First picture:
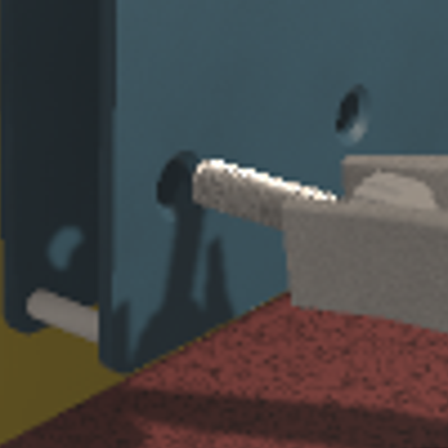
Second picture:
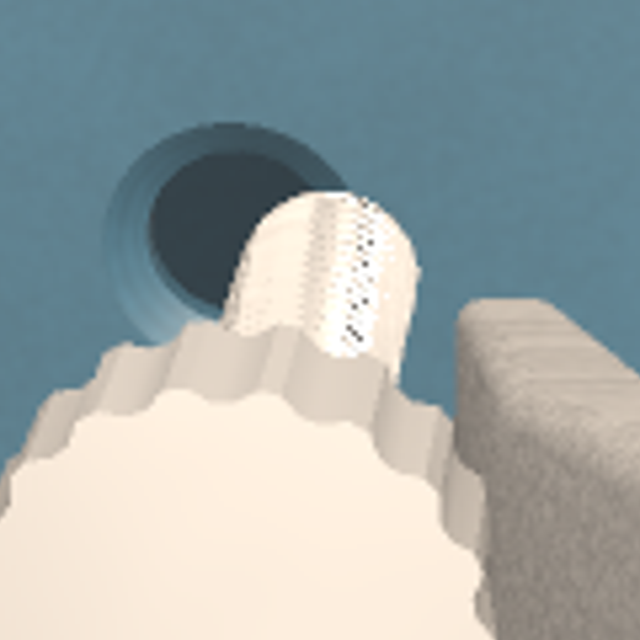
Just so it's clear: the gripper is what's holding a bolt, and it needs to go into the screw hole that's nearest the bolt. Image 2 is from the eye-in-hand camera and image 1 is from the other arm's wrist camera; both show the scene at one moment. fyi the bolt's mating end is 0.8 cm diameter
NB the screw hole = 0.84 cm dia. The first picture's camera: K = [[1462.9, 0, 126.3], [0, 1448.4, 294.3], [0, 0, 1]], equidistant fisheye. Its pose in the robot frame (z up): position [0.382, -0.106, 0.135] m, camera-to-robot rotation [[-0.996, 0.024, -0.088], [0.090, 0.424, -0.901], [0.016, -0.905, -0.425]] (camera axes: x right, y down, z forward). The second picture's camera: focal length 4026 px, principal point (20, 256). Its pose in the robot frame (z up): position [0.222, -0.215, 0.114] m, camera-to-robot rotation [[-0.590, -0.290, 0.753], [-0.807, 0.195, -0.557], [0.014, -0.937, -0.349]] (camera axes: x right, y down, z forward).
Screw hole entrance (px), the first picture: (179, 185)
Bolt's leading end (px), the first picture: (205, 181)
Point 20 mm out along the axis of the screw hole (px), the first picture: (281, 217)
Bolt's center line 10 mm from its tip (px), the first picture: (255, 196)
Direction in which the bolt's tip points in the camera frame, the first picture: [-0.76, -0.29, 0.59]
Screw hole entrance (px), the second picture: (234, 249)
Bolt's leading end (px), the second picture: (330, 271)
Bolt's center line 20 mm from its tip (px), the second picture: (280, 445)
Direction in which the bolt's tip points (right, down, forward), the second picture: [0.17, -0.34, 0.92]
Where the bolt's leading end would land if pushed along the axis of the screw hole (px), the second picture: (334, 258)
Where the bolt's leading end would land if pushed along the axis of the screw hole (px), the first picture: (197, 179)
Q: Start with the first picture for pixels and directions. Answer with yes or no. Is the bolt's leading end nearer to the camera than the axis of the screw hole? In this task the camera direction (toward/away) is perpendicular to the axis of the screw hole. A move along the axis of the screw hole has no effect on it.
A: No
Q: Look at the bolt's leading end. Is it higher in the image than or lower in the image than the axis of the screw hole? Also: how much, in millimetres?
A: 2 mm higher
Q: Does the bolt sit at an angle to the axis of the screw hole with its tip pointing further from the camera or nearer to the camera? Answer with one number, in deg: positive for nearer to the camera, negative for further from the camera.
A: 0
